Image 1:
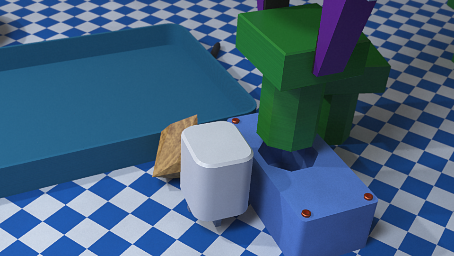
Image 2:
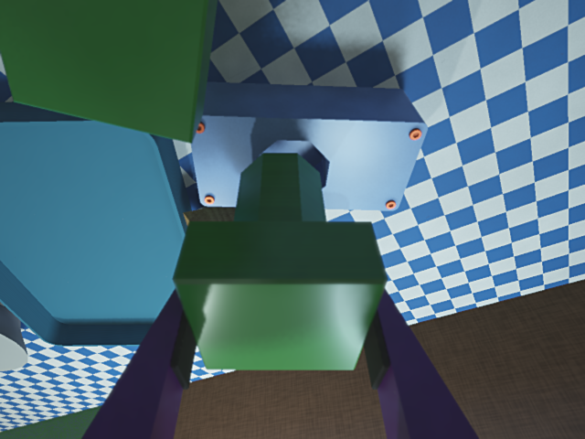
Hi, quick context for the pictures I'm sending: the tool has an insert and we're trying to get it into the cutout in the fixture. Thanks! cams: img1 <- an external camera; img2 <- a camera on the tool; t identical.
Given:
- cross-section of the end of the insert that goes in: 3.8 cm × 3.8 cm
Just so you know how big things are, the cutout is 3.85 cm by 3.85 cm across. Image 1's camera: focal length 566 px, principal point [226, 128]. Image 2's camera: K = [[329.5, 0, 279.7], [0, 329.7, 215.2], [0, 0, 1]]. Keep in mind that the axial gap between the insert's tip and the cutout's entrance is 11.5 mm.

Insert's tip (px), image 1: [286, 133]
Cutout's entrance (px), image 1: [288, 152]
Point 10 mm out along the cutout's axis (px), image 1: [289, 140]
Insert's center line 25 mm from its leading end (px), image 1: [291, 101]
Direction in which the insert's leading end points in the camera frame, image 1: [-0.06, 0.82, 0.57]
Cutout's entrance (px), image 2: [291, 173]
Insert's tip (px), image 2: [280, 185]
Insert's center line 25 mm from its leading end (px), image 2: [280, 220]
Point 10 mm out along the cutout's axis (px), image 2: [291, 185]
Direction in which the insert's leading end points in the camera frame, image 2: [0.00, -0.68, 0.73]
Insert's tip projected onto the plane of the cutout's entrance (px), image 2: [280, 172]
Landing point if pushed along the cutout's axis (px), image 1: [284, 147]
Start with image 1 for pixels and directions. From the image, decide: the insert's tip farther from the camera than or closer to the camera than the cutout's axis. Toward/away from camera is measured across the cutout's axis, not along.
Farther
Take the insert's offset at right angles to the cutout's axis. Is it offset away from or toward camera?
Away
